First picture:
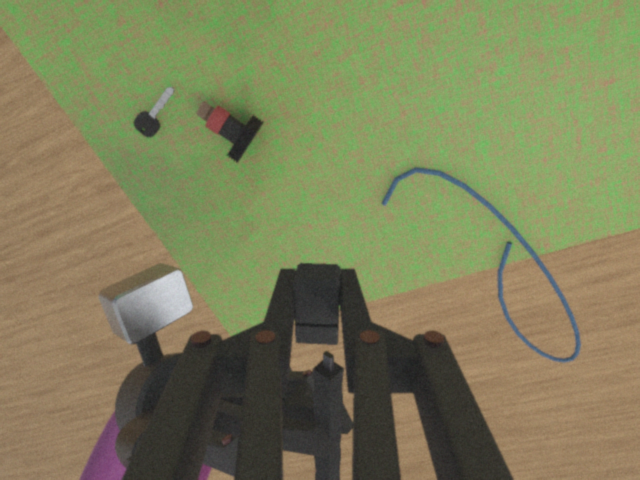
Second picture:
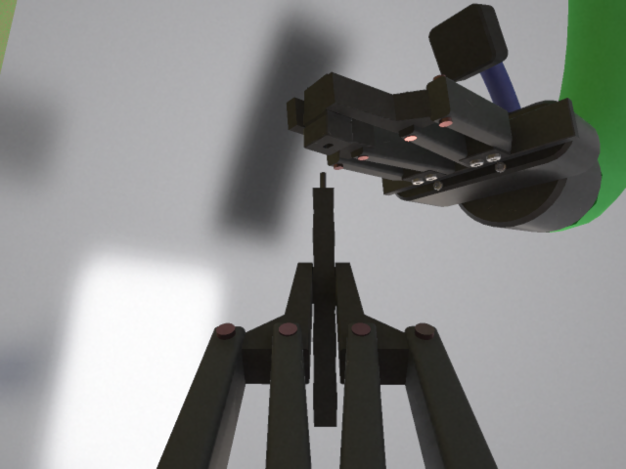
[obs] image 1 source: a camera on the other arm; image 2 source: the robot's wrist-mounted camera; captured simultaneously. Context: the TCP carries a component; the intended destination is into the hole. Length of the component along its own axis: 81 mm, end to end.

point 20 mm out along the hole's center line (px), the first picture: [318, 375]
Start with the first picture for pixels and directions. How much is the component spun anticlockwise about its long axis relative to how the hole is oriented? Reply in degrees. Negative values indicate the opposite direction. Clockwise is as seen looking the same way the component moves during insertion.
37
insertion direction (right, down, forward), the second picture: [0.00, -0.97, 0.23]
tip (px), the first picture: [328, 354]
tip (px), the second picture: [323, 174]
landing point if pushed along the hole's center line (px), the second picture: [322, 149]
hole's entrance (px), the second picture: [327, 146]
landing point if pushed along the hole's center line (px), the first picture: [328, 333]
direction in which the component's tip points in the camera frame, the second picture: [0.00, -0.97, 0.23]
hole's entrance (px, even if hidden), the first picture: [317, 332]
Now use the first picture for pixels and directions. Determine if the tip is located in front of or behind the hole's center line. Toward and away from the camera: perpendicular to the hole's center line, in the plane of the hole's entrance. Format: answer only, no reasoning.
in front
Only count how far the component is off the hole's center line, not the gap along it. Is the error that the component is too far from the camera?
No
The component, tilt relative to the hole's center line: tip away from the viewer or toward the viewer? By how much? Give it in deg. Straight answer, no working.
0 degrees
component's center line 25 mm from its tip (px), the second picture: [323, 243]
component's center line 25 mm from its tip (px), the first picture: [328, 404]
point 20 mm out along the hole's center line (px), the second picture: [328, 200]
